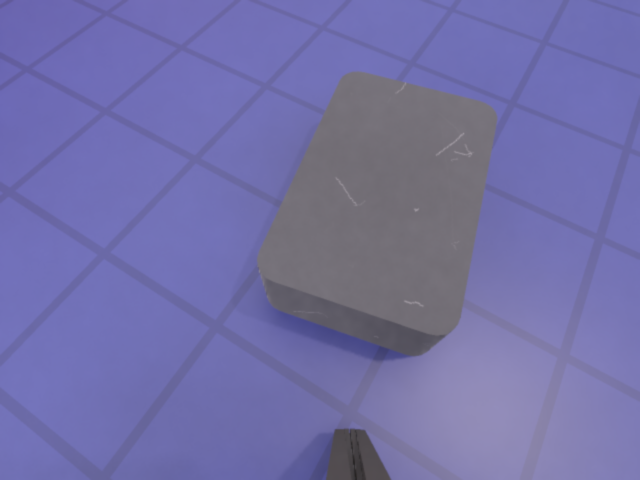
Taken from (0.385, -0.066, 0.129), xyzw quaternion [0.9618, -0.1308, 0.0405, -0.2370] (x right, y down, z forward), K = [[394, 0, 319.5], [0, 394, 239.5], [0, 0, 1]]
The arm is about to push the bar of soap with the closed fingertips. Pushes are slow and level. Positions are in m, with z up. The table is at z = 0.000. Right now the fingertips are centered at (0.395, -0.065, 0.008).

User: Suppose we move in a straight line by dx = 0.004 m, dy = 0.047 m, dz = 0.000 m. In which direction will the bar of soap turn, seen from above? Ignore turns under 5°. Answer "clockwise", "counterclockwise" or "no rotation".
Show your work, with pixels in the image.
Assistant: The push goes from (349, 434) to (317, 279).
In the image, it goes mostly up.
The center of mass is at (383, 201). Projected to the push's height, it's at (381, 210).
The push's line passes left of the center of mass.
Pushing up, left of the center of mass, turns it clockwise.
Answer: clockwise

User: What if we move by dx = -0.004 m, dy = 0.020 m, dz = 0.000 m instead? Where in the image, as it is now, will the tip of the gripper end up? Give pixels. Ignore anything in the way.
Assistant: (315, 367)

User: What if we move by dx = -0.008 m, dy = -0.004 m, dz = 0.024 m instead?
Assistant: (330, 461)
